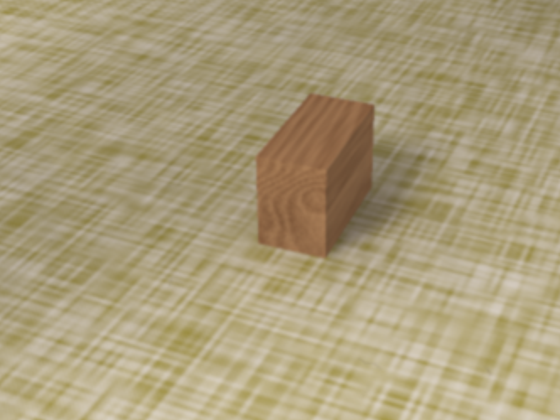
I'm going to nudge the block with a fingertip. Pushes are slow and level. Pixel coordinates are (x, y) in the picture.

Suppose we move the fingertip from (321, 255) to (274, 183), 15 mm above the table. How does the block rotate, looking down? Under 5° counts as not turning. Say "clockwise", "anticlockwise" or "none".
clockwise

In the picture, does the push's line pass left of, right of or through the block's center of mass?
Left of it

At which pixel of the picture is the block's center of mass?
(317, 172)

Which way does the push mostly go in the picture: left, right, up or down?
up
